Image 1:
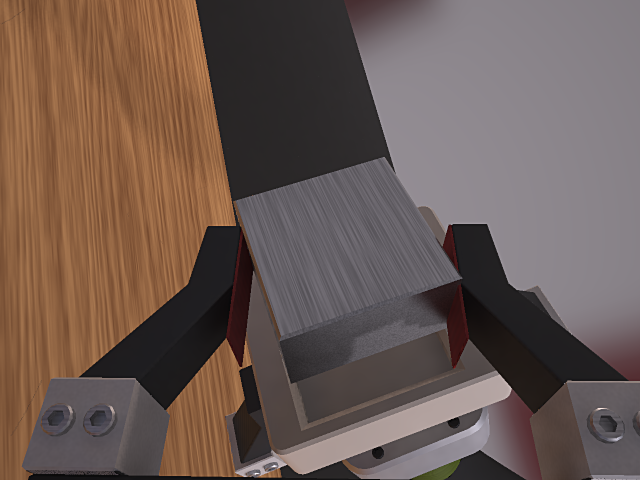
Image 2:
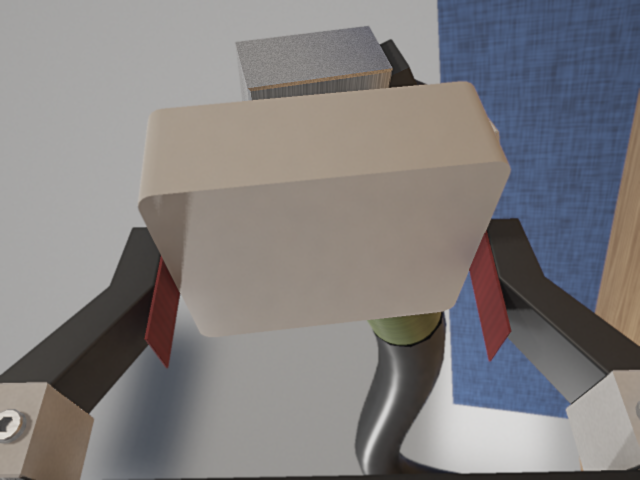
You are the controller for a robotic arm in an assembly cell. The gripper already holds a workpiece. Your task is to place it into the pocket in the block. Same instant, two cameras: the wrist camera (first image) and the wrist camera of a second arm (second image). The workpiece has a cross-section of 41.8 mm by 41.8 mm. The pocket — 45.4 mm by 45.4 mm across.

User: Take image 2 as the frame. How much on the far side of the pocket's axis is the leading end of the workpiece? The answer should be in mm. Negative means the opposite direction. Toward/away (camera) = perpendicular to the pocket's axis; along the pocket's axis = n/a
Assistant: 1
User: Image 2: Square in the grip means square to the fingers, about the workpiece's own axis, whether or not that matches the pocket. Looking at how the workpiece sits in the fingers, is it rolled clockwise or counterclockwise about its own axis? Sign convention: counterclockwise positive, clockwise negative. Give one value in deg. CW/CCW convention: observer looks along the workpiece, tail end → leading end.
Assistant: 20.7
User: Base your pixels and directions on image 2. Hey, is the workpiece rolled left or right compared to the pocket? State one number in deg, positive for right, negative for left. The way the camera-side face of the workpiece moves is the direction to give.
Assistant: 2.7
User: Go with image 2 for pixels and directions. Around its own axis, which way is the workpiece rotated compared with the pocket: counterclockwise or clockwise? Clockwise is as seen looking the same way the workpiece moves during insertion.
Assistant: Counterclockwise
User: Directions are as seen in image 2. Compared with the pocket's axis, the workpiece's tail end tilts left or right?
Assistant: Left
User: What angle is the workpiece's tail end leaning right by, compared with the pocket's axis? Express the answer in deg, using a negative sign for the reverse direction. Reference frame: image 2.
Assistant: -7.9
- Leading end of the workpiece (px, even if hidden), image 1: [341, 289]
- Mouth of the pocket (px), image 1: [355, 326]
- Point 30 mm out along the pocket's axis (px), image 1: [339, 275]
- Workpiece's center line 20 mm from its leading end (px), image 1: [339, 244]
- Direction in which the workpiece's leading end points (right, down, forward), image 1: [0.06, 0.61, 0.79]
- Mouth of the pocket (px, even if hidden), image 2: [328, 194]
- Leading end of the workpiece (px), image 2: [320, 136]
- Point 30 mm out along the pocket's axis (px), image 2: [316, 122]
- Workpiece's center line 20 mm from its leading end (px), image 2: [305, 95]
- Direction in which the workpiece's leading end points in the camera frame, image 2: [0.25, 0.79, -0.57]
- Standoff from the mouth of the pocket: 25 mm
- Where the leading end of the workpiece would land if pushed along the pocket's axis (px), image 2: [330, 196]
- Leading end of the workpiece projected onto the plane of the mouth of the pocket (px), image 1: [354, 329]
